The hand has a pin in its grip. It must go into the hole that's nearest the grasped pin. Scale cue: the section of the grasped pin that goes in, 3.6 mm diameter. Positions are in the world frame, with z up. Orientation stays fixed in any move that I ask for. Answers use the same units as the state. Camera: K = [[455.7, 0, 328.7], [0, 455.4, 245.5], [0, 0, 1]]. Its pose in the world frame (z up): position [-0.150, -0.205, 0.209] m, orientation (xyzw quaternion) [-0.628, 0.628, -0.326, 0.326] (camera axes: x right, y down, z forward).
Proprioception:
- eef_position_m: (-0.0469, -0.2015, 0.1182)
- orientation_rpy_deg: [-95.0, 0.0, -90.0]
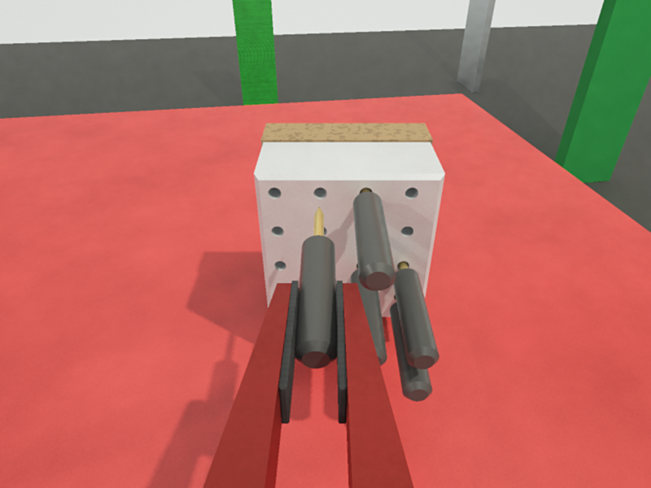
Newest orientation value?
[-95.0, 0.0, -90.0]
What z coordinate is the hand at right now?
0.1182
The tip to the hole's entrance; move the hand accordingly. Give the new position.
(-0.0359, -0.2017, 0.1182)
